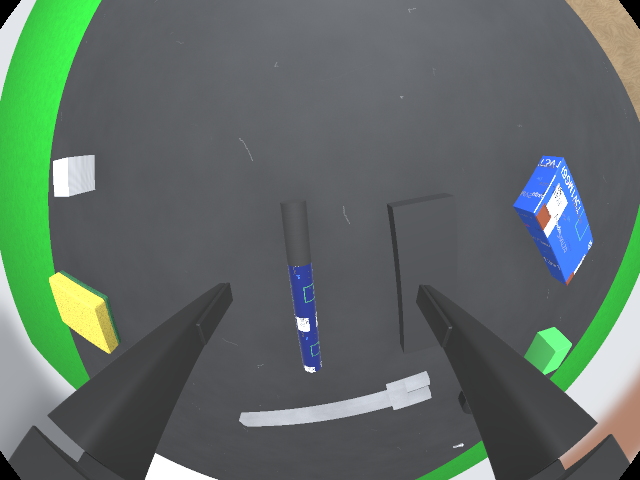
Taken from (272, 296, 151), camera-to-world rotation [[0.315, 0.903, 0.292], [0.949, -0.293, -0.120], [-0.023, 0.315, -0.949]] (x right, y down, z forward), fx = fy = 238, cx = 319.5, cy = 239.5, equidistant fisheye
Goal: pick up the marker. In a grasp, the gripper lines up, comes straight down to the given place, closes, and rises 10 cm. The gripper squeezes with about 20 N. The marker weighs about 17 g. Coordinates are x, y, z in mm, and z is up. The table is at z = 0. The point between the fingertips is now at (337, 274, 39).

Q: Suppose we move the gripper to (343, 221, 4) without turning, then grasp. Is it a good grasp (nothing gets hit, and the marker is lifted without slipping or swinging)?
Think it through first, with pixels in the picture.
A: Open fingertips: (196, 289) and (330, 296)
Their height above the table: 4 mm
Way in: clear.
The fingers overlap it by 12 mm from their tips.
Width at the pads: 15 mm
Once gripped, the pads press on it head-on.
Weight: about 17 g
Center of mass: (303, 299), 0 mm horizontally from the middle of where it's gripped
The pads can hold that.
Answer: Yes.
